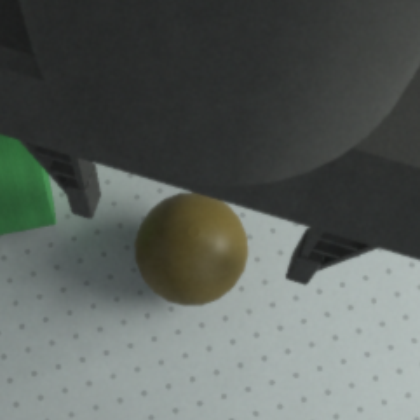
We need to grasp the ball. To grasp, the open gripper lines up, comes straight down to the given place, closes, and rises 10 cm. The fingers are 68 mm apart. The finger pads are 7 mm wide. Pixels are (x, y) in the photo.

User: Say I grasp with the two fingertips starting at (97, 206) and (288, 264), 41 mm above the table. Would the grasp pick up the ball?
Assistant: No.
